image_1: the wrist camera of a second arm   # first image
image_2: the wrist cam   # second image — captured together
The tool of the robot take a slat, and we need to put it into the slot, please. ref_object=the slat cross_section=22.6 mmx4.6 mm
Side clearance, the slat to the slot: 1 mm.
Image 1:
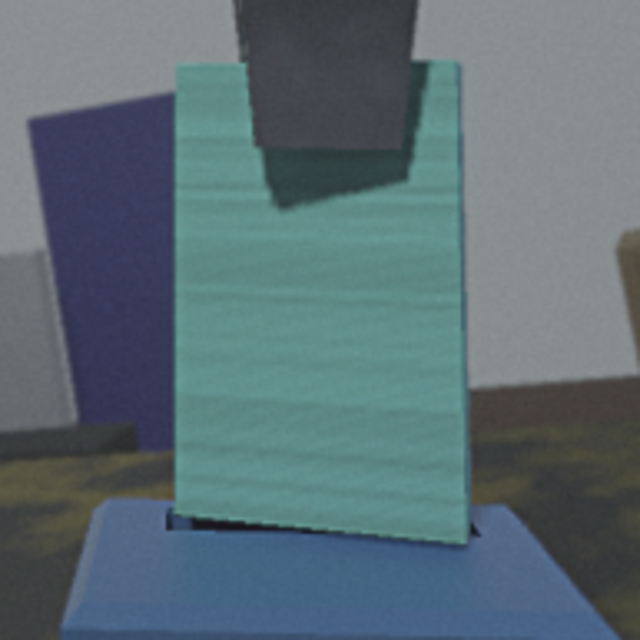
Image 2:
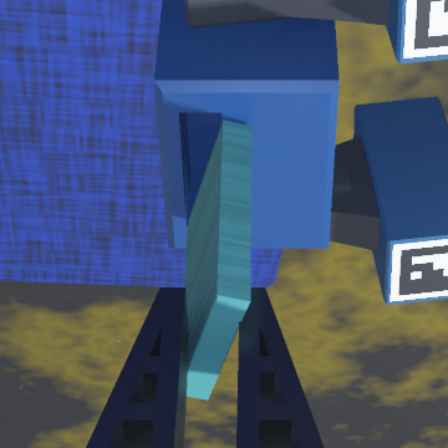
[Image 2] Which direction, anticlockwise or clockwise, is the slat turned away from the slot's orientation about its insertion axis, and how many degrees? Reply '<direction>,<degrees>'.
clockwise,16

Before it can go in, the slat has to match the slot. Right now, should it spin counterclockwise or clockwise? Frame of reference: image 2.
counterclockwise

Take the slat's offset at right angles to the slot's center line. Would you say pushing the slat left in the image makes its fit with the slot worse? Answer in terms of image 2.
No

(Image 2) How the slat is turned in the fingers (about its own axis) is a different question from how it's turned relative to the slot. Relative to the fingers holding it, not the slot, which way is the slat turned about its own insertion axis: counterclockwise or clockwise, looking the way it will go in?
Clockwise
